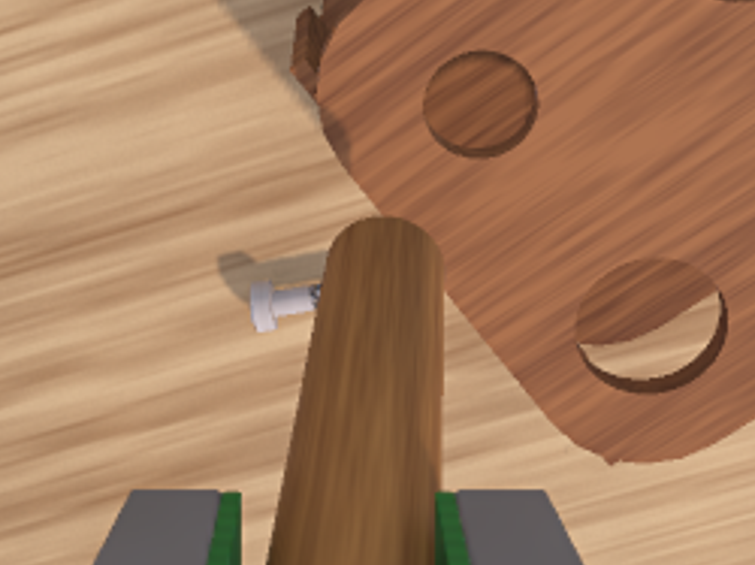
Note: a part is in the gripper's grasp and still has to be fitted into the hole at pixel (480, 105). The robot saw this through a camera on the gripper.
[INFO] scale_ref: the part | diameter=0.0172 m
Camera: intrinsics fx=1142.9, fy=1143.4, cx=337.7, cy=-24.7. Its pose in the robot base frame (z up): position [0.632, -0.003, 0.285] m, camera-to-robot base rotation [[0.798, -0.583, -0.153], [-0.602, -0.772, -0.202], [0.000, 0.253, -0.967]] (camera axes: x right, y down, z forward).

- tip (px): [385, 268]
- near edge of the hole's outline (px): [471, 51]
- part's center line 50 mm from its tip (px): [357, 532]
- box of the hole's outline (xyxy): [422, 50, 538, 158]
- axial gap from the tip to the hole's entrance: 15 mm
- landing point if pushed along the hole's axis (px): [381, 219]

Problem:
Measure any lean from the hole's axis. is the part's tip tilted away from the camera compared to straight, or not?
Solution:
no

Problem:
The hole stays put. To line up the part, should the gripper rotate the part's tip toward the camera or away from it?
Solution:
Rotate the tip 2° away from the camera.

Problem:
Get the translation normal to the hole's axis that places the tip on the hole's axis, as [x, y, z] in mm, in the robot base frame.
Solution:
[23.5, 6.3, 0.0]

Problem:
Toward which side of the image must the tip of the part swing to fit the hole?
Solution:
Left

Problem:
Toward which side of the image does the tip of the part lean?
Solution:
Right

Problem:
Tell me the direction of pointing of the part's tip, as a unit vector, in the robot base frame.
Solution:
[0.10, -0.02, -0.99]

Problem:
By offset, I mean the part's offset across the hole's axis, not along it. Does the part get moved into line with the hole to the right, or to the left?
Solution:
right

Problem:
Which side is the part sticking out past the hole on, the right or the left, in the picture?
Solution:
left

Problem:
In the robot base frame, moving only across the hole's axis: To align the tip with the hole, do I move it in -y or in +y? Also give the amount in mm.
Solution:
+y, 6 mm

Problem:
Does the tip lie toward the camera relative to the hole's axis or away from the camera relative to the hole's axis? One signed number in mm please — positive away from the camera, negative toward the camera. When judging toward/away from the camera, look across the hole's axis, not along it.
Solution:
16

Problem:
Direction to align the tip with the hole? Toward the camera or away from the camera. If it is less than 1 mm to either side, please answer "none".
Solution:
toward

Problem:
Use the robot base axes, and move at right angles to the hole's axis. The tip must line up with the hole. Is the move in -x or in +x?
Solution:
+x
